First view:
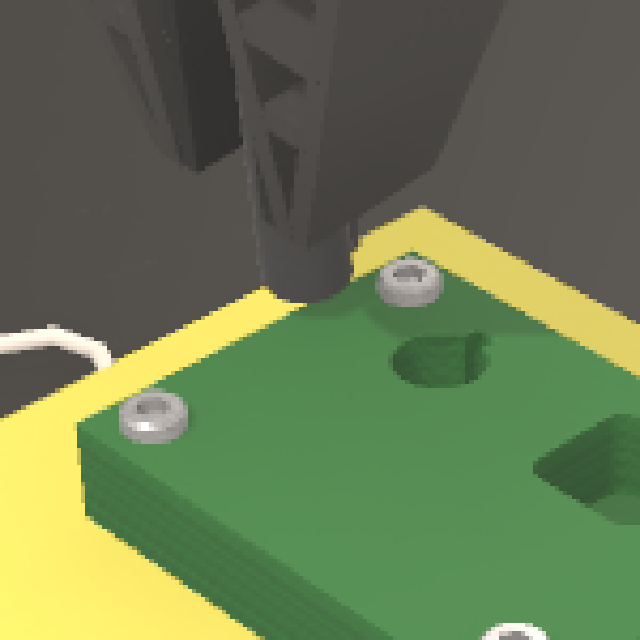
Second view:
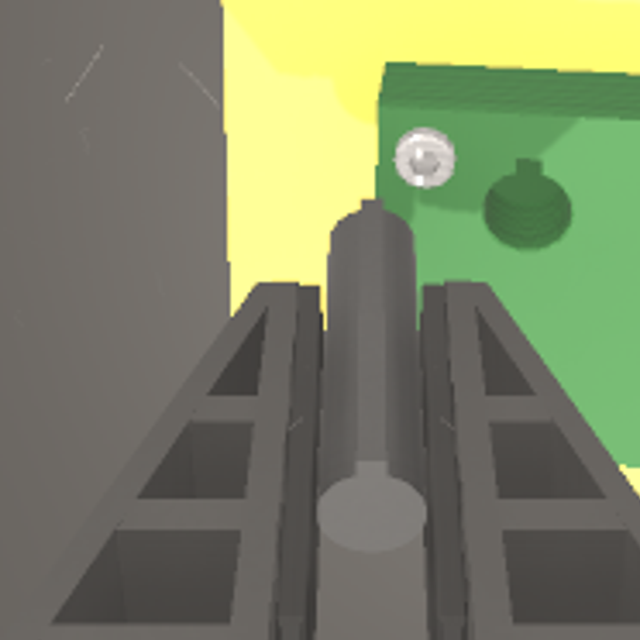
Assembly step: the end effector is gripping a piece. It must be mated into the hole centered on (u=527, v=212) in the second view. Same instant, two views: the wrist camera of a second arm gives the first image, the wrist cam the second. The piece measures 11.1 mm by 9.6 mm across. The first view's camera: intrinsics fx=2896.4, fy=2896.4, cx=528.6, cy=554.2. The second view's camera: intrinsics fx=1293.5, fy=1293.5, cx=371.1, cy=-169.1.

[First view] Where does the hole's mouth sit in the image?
(439, 359)

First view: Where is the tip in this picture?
(307, 271)

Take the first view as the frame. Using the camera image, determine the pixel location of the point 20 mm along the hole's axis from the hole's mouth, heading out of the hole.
(436, 188)

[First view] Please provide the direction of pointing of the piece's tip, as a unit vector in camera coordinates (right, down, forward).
[0.03, 0.67, 0.74]

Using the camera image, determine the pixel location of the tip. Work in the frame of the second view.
(371, 243)

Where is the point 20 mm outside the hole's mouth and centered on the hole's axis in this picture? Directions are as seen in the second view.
(531, 327)

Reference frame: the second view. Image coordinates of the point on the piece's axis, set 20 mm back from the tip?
(371, 387)

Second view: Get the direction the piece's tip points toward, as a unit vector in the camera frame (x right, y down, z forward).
[0.00, -0.41, 0.91]

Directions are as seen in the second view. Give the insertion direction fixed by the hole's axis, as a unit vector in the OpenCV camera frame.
[0.10, -0.27, 0.96]

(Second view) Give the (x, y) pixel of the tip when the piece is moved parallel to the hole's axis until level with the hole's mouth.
(374, 223)

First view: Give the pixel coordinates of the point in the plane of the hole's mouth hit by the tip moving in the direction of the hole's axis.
(308, 302)

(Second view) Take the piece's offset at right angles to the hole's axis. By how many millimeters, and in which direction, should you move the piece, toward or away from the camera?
3 mm toward the camera

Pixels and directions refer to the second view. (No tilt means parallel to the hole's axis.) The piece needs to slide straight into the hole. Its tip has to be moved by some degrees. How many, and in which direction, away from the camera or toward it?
8 degrees, away from the camera.

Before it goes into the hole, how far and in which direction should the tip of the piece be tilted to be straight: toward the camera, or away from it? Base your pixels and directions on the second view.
8° away from the camera

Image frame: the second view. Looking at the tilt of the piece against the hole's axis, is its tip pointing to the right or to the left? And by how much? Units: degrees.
6° left

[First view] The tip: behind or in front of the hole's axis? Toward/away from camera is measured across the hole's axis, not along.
Behind
